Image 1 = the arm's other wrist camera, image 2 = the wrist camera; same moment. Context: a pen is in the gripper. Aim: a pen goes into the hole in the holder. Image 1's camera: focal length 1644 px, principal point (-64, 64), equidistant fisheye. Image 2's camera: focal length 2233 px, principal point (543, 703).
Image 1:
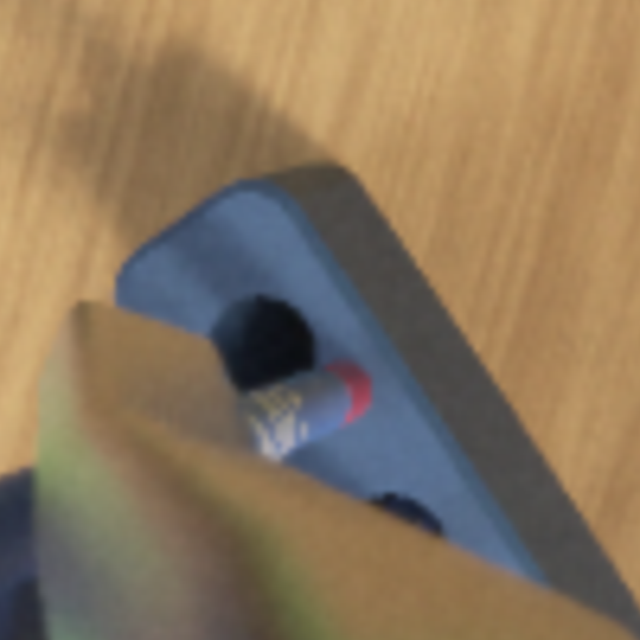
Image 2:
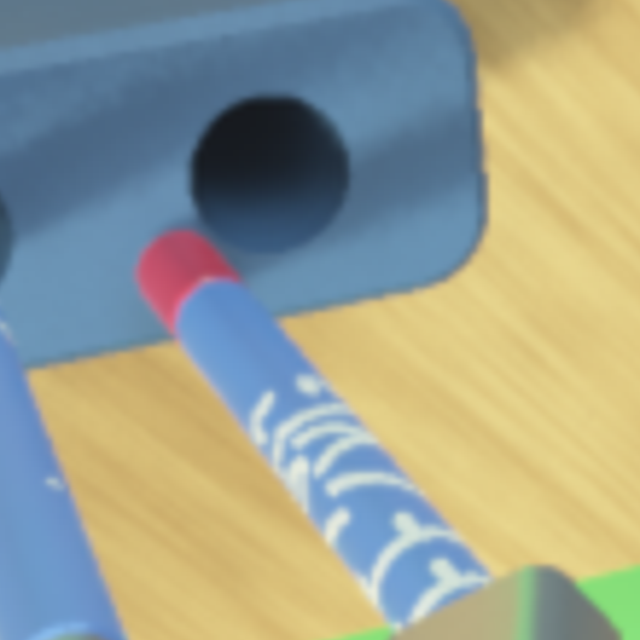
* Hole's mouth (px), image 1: (261, 352)
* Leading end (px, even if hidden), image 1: (345, 390)
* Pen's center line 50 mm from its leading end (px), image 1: (223, 442)
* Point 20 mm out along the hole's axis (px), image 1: (215, 381)
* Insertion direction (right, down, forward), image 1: [0.44, 0.00, 0.90]
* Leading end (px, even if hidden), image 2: (175, 267)
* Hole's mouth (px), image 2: (270, 175)
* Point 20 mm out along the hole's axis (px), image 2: (330, 254)
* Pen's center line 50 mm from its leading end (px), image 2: (380, 524)
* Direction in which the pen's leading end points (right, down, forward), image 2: [-0.41, -0.51, 0.76]
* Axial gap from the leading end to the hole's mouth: 0 mm
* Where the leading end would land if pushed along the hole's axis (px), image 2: (174, 265)
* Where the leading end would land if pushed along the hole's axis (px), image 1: (345, 389)

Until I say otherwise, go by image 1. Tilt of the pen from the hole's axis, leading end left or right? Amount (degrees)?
Right, 1°

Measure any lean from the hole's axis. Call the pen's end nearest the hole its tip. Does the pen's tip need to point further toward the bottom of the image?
No

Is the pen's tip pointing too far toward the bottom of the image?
Yes

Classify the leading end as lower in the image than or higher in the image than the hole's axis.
Lower
